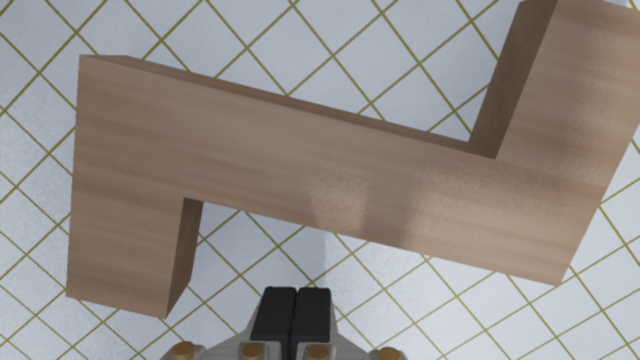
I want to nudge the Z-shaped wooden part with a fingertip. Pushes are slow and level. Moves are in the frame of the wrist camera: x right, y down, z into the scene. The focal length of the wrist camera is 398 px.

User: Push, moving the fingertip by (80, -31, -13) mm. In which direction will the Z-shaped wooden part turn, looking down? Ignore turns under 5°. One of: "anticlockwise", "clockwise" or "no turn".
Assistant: anticlockwise
